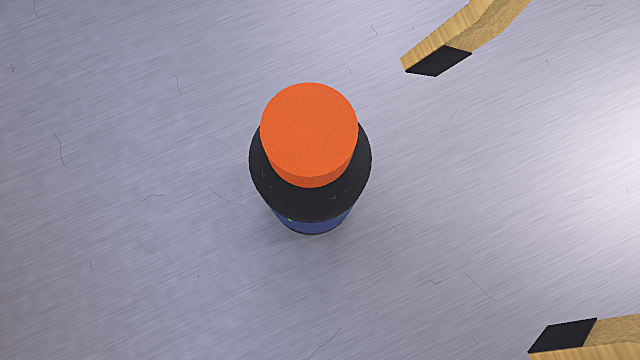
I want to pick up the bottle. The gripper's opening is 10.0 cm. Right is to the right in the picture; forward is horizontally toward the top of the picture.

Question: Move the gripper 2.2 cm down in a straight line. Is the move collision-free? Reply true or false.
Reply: true
